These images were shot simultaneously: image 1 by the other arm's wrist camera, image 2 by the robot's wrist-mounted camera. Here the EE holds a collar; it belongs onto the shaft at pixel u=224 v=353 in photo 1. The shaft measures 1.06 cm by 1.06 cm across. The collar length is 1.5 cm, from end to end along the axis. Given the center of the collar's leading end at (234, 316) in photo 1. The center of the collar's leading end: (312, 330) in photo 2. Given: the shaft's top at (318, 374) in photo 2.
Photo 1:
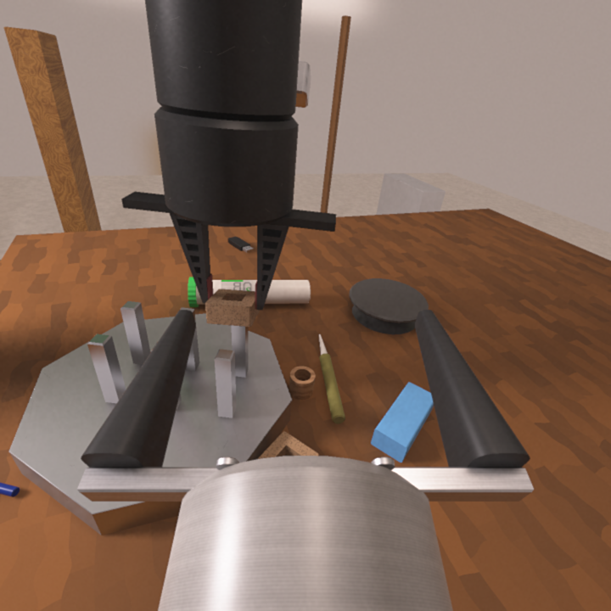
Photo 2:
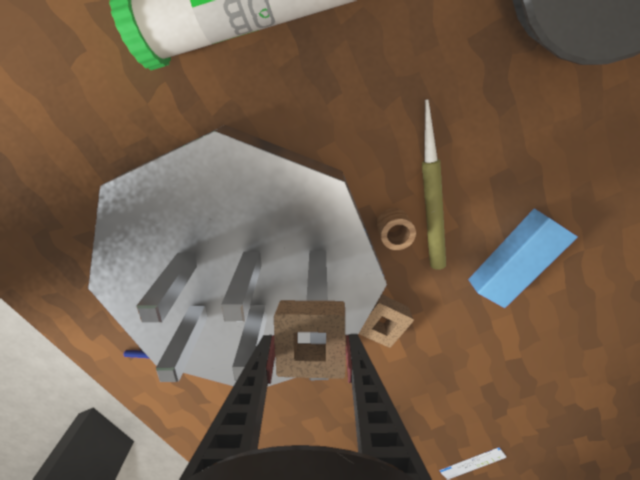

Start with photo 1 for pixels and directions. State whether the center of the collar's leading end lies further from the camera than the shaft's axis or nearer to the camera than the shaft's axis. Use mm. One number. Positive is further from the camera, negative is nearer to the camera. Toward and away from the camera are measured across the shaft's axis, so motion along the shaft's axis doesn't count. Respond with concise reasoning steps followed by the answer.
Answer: Photo 1: leading end at (234, 316), shaft at (224, 353)
Photo 2: leading end at (312, 330), shaft at (318, 374)
Let g be the gap along the axis, d the offset away from photo 1's camera, and s the offset to the right in photo 1
s ≈ 7.4 mm
In photo 1 it looks 26.4 mm out along the axis: 0.76 g + 0.65 d - 0.01 s = 26.4
In photo 2 it looks -20.2 mm out along the axis: 0.74 g - 0.64 d - 0.2 s = -20.2
Solving: g = 4.9 mm, d = 35.0 mm
Answer: +35.0
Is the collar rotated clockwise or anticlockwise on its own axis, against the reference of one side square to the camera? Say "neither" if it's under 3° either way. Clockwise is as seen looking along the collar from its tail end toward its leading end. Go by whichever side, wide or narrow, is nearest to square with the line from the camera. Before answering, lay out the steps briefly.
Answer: Across its leading end, its midline runs from (213, 314) to (255, 318)
Square to the camera, that would run from (212, 317) to (256, 316)
So it's rolled about 15° clockwise
Answer: clockwise
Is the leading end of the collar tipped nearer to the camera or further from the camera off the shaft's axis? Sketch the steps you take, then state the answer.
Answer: If it were straight, the collar would be seen about 55° from end-on
It's seen about 67° from end-on
Its tail end leans 67 - 55 = 12° further from the camera, so its leading end points nearer to the camera
Answer: nearer
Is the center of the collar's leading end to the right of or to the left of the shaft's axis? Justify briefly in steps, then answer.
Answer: Leading end at (234, 316), shaft at (224, 353)
Gap along the axis ≈ 5.0 mm
Pushed straight on, it lands at (234, 322)
Its miss has a component of 11.0 px to the right
Scale that way ≈ 1.48 px/mm
Offset = 11.0 / 1.48 = 7.4 mm
Answer: right
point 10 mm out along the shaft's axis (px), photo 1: (224, 341)
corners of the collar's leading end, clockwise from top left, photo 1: (219, 307), (259, 310), (251, 327), (206, 323)
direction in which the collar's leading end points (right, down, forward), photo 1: [-0.05, 0.93, 0.36]
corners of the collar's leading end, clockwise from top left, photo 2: (279, 299), (345, 300), (344, 359), (281, 357)
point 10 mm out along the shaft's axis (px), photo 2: (318, 389)
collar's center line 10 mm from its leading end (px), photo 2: (310, 341)
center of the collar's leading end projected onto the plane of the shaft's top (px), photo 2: (312, 323)
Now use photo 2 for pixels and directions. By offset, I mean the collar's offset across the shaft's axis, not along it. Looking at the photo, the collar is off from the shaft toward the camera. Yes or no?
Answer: Yes
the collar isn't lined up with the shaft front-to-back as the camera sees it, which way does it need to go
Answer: back, away from the camera
